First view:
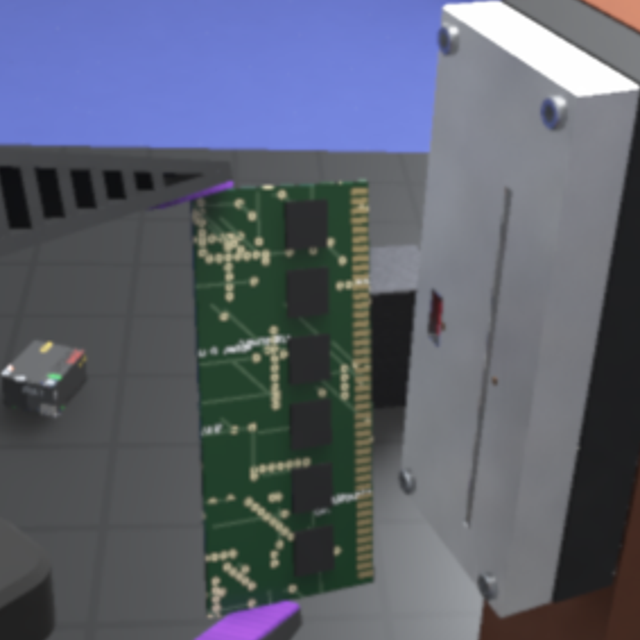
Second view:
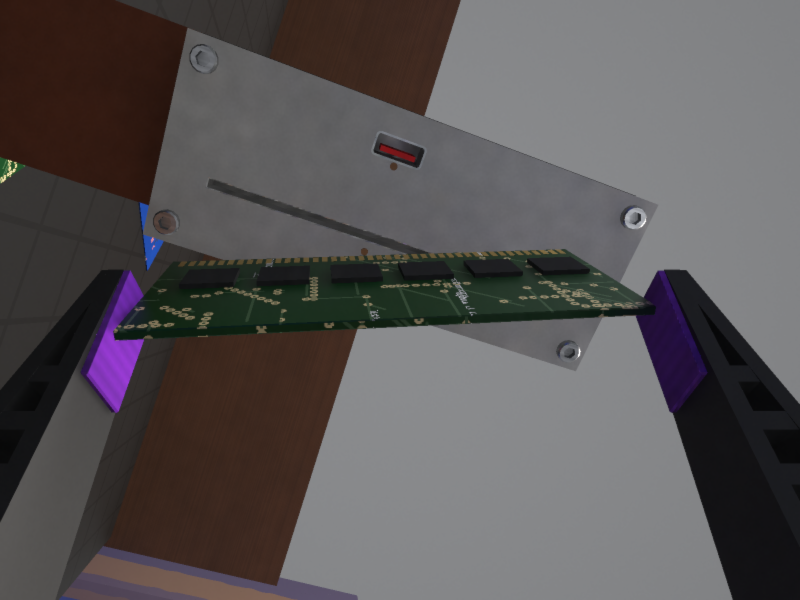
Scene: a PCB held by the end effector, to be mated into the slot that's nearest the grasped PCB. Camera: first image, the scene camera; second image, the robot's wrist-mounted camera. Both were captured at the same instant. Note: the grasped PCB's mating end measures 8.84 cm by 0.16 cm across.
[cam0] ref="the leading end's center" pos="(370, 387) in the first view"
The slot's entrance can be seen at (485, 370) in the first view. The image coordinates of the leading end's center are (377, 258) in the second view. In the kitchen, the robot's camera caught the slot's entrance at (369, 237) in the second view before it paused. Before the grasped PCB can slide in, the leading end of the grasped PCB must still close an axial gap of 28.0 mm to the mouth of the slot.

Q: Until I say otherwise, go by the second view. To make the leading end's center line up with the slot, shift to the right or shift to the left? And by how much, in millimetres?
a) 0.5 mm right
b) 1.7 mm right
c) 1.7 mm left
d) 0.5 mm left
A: c

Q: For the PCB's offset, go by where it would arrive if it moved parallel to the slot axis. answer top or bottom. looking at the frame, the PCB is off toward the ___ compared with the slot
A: top

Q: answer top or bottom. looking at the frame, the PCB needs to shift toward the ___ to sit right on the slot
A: bottom

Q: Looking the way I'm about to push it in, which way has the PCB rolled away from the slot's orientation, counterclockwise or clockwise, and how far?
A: Counterclockwise, 19.5°.

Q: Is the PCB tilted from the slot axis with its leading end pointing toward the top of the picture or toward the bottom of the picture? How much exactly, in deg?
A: 1.4° up
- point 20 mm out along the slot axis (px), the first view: (406, 388)
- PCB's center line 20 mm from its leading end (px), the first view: (283, 399)
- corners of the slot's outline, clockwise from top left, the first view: (504, 194), (510, 198), (469, 523), (464, 517)
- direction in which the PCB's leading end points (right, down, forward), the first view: [0.88, -0.10, 0.46]
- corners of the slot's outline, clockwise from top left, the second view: (214, 180), (514, 281), (510, 288), (212, 189)
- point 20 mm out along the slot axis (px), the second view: (369, 254)
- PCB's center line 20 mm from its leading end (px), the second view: (388, 286)
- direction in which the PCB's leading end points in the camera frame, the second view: [-0.13, -0.34, 0.93]
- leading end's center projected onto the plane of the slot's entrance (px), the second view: (375, 232)
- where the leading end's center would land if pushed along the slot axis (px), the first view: (482, 362)

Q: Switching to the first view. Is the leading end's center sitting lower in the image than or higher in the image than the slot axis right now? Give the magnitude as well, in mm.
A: 2.0 mm higher

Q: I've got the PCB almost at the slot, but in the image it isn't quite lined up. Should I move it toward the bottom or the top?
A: bottom

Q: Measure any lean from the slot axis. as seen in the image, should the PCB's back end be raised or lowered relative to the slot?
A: it should be lowered.
